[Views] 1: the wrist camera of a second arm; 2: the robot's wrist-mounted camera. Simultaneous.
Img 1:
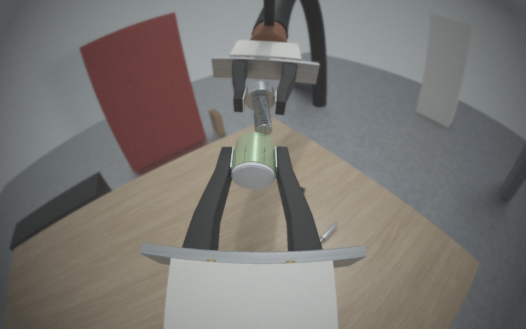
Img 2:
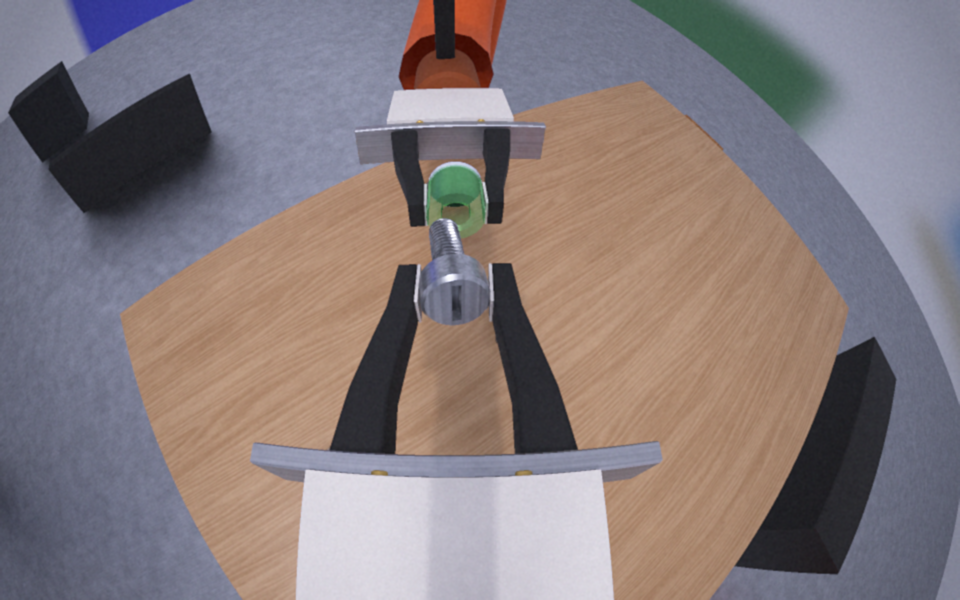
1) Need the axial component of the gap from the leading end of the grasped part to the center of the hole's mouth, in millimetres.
11.2 mm
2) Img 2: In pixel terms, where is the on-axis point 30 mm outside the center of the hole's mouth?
(457, 269)
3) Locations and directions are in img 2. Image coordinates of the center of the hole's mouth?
(455, 217)
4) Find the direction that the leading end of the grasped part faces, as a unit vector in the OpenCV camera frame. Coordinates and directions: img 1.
[0.07, 0.86, -0.51]
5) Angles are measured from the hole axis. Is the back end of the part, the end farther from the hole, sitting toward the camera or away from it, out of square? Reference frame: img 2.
Toward the camera
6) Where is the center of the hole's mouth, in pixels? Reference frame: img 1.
(255, 146)
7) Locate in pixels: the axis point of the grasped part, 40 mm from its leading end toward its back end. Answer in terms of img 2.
(456, 302)
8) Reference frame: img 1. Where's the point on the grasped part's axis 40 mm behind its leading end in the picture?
(259, 92)
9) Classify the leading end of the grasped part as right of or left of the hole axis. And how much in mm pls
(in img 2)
left, 5.1 mm
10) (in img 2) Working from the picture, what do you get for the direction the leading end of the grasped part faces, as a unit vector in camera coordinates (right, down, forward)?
[-0.17, -0.70, 0.69]
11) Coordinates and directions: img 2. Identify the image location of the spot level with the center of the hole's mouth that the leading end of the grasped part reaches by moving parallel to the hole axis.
(443, 212)
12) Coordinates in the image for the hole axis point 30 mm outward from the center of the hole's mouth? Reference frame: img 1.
(257, 116)
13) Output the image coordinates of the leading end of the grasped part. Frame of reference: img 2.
(443, 230)
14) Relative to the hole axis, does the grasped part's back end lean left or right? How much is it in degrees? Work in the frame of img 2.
right, 6°
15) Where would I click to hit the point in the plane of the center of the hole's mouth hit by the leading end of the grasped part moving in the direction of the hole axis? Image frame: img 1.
(263, 143)
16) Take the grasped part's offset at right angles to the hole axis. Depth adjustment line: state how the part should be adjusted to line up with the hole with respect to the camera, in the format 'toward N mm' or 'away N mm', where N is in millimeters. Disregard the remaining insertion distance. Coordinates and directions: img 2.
away 2.7 mm
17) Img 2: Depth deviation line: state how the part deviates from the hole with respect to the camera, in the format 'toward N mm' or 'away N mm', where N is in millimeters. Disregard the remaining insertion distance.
toward 2.7 mm
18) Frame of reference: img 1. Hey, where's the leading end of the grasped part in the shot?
(263, 131)
